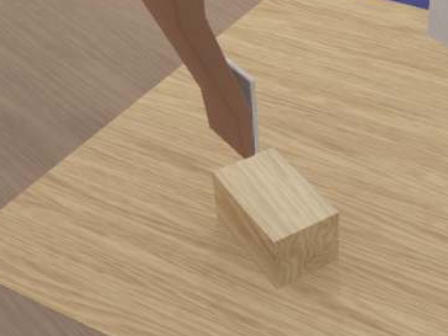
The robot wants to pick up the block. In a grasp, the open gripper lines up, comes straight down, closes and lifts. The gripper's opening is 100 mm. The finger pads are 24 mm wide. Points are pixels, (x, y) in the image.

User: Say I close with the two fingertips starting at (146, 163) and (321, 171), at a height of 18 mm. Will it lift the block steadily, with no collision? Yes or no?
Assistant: No
